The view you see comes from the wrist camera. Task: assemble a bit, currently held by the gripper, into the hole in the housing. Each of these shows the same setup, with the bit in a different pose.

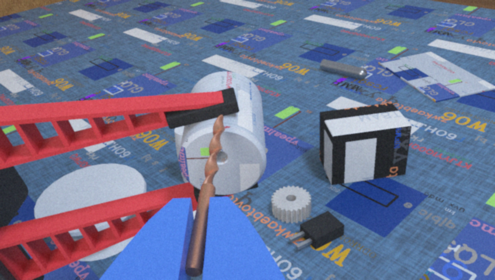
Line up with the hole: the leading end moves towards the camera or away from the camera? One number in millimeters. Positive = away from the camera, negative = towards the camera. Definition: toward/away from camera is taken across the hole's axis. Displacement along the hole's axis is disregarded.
18

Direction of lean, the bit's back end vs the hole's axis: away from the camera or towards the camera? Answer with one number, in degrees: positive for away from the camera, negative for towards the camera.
0.5

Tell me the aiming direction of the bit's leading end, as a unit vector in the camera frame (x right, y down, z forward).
[0.05, -0.58, 0.81]

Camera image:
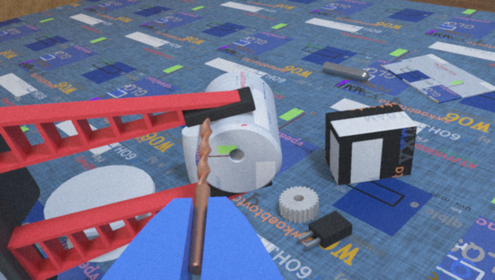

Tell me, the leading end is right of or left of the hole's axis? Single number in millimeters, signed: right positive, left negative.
-12

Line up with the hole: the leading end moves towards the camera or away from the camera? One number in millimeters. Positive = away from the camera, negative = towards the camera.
16

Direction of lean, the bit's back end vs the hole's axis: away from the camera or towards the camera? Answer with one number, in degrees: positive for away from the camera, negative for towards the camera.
-1.2

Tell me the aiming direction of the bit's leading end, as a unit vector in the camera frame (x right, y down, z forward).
[-0.04, -0.55, 0.83]

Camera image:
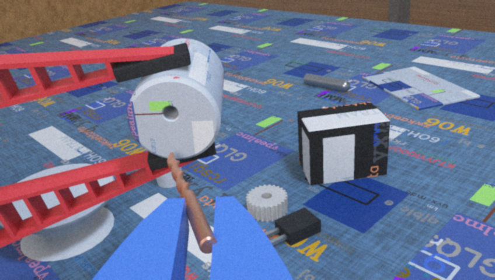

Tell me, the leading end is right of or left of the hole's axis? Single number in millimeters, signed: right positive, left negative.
4

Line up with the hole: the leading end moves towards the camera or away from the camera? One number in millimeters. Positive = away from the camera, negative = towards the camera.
-16

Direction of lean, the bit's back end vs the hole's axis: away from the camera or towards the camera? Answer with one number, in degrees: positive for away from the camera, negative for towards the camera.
-17.2

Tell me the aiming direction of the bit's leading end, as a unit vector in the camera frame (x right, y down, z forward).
[-0.29, -0.27, 0.92]

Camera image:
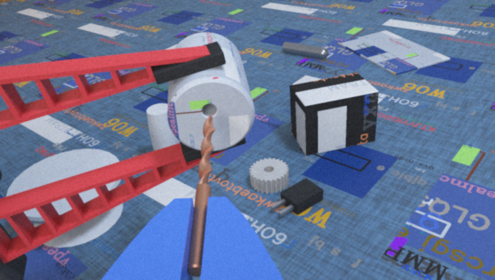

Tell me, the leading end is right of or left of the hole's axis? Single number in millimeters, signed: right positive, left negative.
0

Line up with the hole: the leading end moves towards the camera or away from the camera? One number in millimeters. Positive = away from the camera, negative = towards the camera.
3

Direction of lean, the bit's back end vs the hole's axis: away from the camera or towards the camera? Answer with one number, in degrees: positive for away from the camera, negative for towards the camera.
-0.4

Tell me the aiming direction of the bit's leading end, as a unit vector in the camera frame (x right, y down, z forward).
[-0.02, -0.57, 0.82]

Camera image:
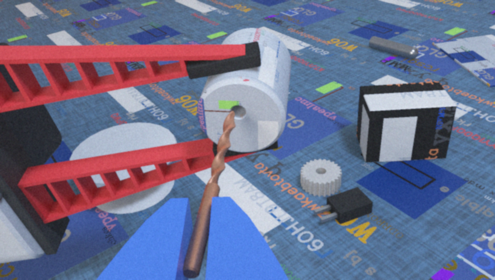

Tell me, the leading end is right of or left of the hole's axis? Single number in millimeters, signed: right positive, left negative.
-2

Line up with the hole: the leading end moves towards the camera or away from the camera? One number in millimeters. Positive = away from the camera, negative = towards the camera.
3

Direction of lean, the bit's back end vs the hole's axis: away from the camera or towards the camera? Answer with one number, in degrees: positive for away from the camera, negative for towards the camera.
0.0

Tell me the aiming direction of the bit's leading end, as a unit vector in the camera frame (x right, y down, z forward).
[0.12, -0.61, 0.79]

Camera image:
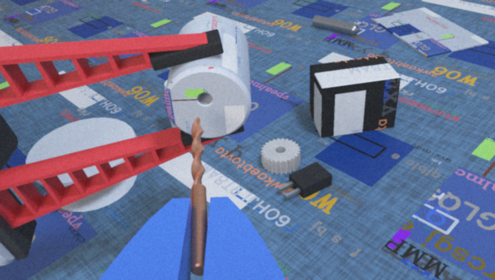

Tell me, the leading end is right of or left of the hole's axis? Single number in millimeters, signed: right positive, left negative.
-2

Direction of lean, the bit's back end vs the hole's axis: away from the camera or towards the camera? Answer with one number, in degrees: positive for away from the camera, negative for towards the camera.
-6.0

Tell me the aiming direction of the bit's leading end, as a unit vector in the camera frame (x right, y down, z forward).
[-0.10, -0.56, 0.82]

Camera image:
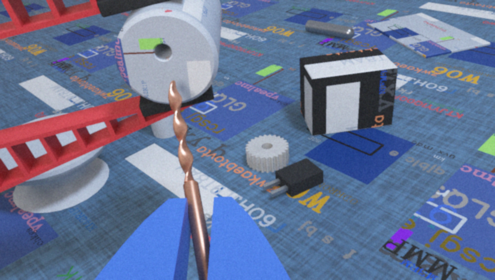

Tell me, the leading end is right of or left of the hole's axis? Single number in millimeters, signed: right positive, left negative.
6

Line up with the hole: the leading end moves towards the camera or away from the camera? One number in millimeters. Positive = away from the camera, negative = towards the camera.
-8

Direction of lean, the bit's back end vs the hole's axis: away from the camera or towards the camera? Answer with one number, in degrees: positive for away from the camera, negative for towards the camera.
17.4

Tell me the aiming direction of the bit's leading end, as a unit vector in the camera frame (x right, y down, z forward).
[-0.22, -0.83, 0.52]

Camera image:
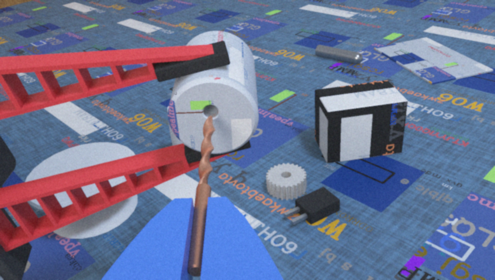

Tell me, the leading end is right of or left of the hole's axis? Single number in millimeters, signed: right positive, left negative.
0

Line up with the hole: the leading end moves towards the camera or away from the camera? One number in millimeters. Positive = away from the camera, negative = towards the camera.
0

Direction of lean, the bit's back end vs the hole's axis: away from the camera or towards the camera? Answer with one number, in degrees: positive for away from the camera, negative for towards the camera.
0.0

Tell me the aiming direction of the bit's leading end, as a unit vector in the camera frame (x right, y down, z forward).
[-0.02, -0.57, 0.82]
